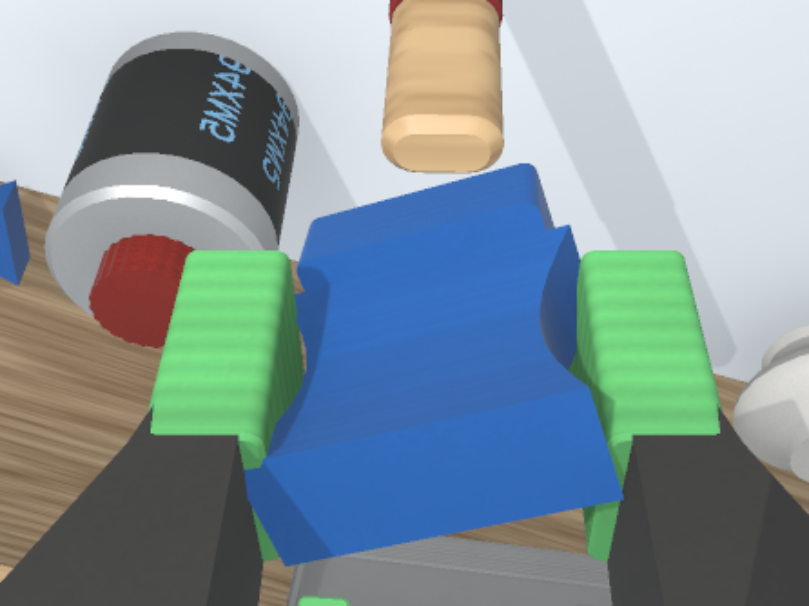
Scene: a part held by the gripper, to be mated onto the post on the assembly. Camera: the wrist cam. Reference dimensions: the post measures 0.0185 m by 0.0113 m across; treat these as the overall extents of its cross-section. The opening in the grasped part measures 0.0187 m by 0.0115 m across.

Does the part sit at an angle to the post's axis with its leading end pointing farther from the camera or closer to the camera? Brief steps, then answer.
Leading end at x=444, y=263
30 mm back along its center line: x=431, y=422
If it were straight, that would be at x=440, y=473
The difference has a component of 42.4 px closer to the camera
At about 5.71 px/mm, that's 42.4 / 5.71 = 7.4 mm
Its tail end leans asin(7.4 / 30) = 14° that way, so its leading end points farther from the camera
=> Farther
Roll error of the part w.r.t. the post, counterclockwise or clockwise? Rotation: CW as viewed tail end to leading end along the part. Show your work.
Across its leading end, its midline runs from x=337, y=290 to x=557, y=234
Matched to the post, that would run from x=329, y=259 to x=560, y=267
So it's rolled about 19° counterclockwise
=> Counterclockwise
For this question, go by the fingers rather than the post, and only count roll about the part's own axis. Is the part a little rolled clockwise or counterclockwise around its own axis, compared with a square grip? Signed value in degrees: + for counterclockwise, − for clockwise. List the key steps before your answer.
Across its leading end, its midline runs from x=337, y=290 to x=557, y=234
Square in the fingers, that would run from x=329, y=260 to x=560, y=266
So it's rolled about 18° counterclockwise
=> 18
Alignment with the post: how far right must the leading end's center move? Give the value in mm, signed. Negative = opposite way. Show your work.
Leading end at x=444, y=263, post at x=442, y=153
Gap along the axis ≈ 31.6 mm
Pushed straight on, it lands at x=447, y=104
Its miss has a component of 4.6 px right
Scale that way ≈ 6.86 px/mm
Offset = 4.6 / 6.86 = 0.7 mm
=> -0.7
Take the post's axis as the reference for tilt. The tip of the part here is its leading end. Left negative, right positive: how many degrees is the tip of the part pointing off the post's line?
2°
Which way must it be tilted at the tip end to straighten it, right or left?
left
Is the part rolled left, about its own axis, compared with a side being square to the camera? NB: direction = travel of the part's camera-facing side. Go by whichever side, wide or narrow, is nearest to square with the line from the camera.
Yes
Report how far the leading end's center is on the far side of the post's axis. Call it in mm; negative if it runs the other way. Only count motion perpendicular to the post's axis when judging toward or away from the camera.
-9.0
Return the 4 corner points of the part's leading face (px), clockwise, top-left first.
x=306, y=219, x=533, y=158, x=578, y=305, x=365, y=356
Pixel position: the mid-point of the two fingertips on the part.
x=435, y=315
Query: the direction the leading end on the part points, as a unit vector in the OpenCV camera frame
[0.05, -0.52, 0.85]
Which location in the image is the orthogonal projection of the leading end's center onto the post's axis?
x=438, y=312
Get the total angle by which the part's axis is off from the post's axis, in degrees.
14 degrees
